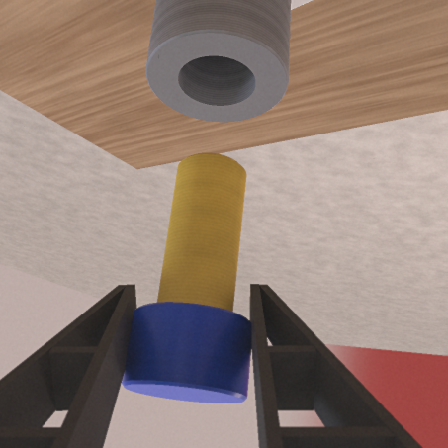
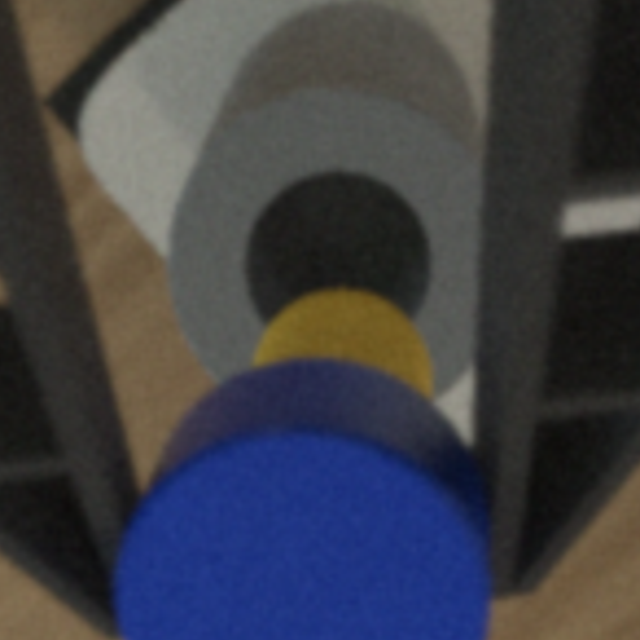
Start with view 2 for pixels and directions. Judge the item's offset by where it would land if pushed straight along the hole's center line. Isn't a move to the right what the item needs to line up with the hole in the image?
No

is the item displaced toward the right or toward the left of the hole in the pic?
toward the right

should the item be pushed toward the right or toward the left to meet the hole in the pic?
toward the left

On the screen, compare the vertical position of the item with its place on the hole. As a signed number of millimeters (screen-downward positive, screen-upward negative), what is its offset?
+4 mm

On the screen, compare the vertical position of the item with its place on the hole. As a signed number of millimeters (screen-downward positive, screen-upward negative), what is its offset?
+4 mm

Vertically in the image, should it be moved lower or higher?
Higher

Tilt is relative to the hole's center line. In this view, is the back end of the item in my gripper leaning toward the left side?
Yes

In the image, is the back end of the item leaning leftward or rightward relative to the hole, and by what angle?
Leftward, 2°

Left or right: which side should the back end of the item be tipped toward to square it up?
Right
